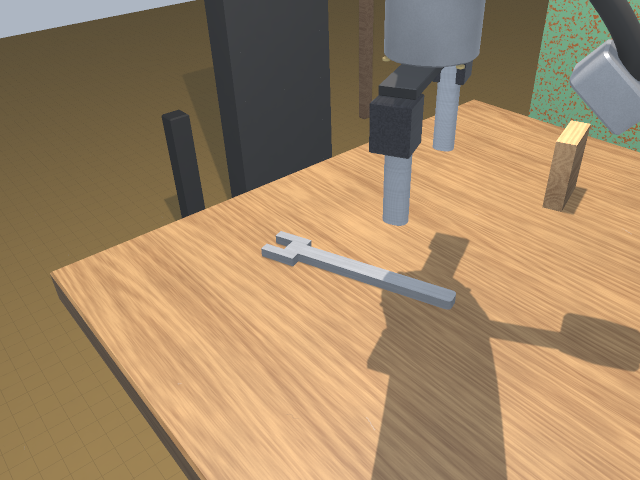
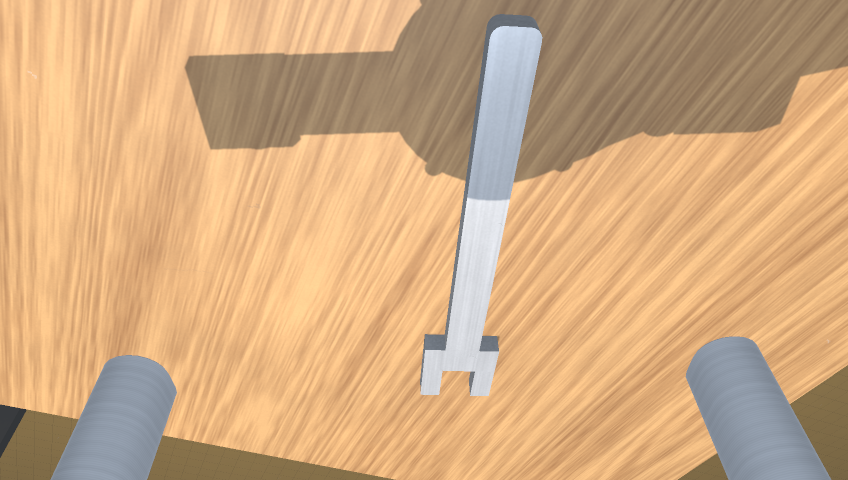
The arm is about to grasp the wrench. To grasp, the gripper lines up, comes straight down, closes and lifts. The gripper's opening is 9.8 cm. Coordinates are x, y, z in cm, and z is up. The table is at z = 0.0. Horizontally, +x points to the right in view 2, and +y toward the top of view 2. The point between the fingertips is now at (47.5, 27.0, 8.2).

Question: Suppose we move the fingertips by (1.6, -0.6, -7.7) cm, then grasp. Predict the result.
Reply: It's held firmly, and lifts cleanly.
